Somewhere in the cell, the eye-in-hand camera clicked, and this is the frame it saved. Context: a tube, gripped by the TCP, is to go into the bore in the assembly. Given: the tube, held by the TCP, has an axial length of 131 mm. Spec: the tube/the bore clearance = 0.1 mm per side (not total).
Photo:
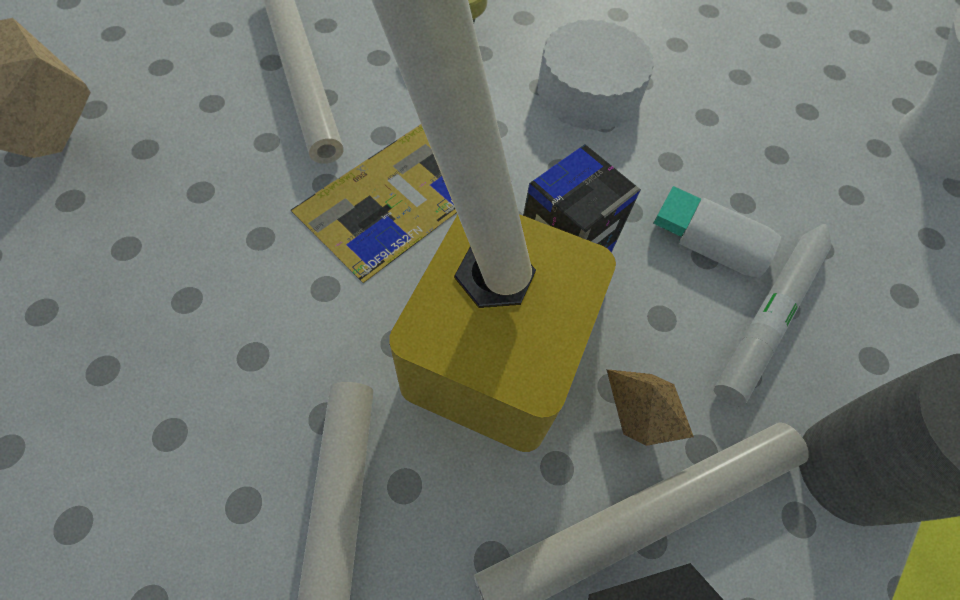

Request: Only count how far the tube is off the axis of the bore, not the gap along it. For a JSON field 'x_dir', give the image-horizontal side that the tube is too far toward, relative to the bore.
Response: right
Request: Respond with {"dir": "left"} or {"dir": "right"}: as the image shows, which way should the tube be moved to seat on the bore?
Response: {"dir": "left"}
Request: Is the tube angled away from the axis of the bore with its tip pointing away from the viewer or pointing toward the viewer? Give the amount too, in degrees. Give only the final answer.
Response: Away, 4°
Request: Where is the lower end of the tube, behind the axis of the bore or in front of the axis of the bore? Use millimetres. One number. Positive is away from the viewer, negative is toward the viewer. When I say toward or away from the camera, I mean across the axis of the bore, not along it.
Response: -4
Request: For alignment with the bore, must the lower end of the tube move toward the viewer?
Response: No
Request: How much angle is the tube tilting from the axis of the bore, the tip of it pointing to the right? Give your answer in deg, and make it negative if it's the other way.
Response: +14
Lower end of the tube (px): [507, 273]
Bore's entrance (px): [495, 272]
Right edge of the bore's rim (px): [519, 275]
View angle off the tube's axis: 30°
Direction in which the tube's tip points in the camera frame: [0.20, 0.44, 0.88]
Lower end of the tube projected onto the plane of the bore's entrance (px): [505, 282]
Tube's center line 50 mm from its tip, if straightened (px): [524, 177]
